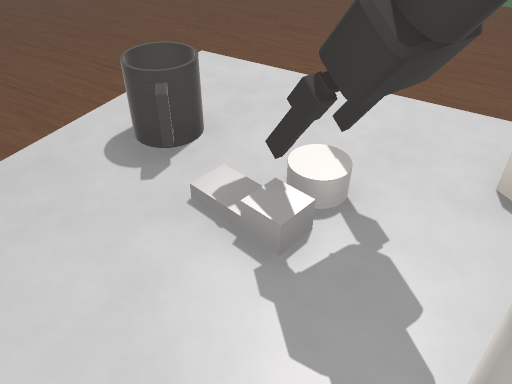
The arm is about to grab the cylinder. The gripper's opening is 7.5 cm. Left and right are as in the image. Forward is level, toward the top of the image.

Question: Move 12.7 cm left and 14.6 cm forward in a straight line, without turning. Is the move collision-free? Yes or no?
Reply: No
